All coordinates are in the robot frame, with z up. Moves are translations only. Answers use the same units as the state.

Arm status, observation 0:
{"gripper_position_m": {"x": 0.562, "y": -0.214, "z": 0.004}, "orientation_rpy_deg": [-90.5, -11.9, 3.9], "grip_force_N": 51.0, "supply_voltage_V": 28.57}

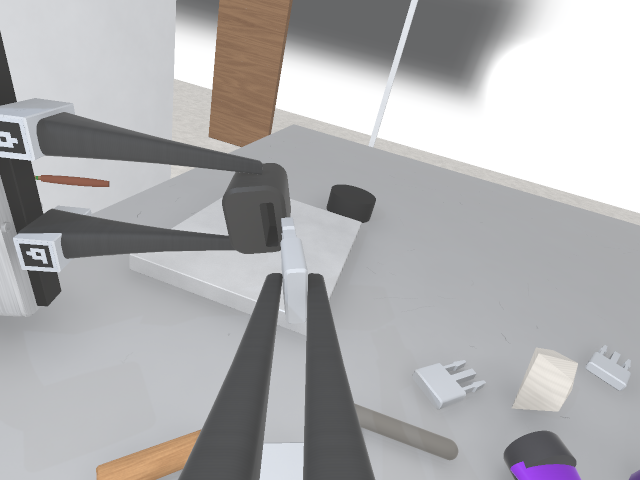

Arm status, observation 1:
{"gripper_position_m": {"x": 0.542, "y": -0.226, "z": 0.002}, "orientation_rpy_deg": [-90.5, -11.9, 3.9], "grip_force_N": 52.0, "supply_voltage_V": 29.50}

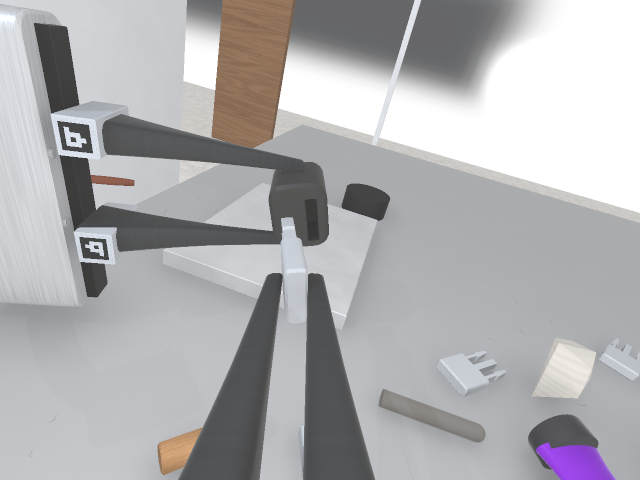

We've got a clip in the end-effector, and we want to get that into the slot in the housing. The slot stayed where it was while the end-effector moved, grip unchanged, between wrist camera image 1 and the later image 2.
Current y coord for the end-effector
-0.226 m
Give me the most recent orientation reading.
[-90.5, -11.9, 3.9]
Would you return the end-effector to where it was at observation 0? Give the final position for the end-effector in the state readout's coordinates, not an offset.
{"x": 0.562, "y": -0.214, "z": 0.004}
